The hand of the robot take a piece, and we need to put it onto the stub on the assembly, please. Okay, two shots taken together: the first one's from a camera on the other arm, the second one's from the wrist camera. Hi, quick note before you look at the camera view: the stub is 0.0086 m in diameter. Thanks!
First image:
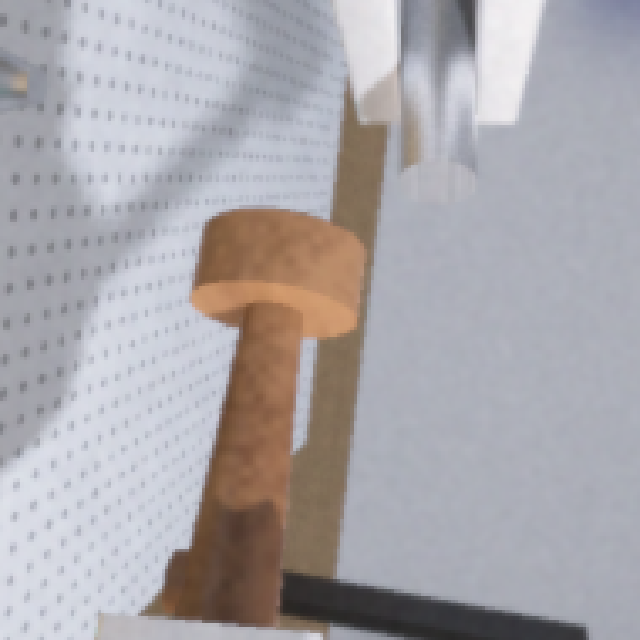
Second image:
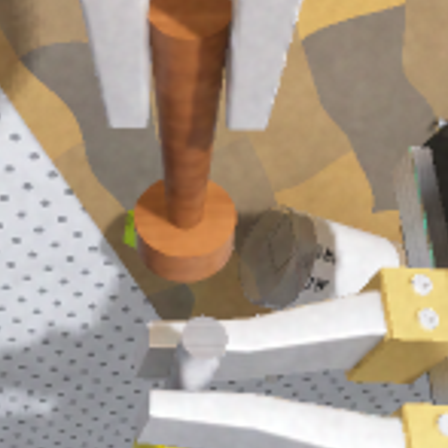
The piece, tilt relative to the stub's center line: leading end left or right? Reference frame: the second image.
right
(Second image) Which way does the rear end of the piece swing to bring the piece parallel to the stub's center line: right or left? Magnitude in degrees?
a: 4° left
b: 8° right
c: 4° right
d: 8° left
b
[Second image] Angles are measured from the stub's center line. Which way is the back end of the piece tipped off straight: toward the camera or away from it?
The back end is tipped away from the camera.
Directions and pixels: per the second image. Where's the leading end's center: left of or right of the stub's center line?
left
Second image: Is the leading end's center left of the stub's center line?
yes
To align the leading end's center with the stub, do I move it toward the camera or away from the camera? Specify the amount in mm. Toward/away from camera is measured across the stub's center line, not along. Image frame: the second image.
toward, 15 mm
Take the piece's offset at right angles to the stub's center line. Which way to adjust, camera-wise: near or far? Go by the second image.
Near.
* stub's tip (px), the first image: [437, 183]
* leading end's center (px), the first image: [285, 241]
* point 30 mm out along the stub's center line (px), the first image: [437, 447]
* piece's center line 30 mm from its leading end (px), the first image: [241, 518]
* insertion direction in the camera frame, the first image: [0.00, -0.89, 0.45]
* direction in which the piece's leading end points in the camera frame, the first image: [0.09, -0.93, 0.34]
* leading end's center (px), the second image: [184, 241]
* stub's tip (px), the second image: [204, 337]
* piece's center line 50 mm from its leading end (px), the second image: [189, 26]
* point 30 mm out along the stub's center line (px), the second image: [236, 257]
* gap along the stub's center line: 5 mm
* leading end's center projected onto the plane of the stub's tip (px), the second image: [180, 255]
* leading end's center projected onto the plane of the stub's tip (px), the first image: [288, 201]
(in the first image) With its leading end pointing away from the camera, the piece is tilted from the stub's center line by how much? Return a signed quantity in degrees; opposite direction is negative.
-7
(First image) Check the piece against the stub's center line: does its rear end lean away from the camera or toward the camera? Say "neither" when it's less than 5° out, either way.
away
